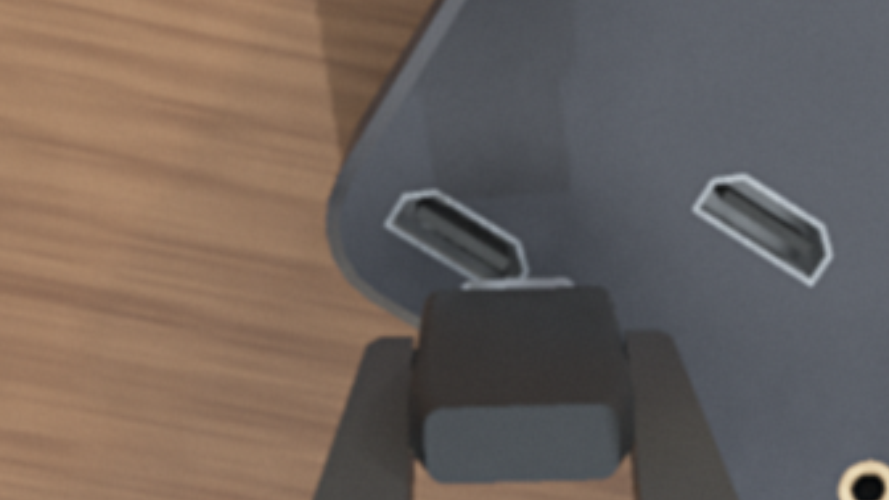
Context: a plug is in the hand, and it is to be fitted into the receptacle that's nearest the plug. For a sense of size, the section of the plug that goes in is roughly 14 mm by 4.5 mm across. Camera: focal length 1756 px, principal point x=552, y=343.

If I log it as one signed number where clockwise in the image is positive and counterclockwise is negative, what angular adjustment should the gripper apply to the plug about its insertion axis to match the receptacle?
34°
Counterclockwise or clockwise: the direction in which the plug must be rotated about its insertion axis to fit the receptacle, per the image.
clockwise
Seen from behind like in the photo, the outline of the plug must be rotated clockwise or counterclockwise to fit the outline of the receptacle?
clockwise
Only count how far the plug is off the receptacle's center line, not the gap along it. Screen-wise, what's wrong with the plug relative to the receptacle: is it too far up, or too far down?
It's too far down on the screen.
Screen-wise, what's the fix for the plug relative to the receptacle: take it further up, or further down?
Take it further up on the screen.
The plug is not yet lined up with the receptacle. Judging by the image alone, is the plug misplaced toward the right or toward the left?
Toward the right
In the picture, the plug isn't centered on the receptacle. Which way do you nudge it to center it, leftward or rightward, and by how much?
Leftward, 5.6 mm
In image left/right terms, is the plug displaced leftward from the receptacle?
No
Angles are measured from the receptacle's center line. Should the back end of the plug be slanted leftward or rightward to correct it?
It should be slanted rightward.
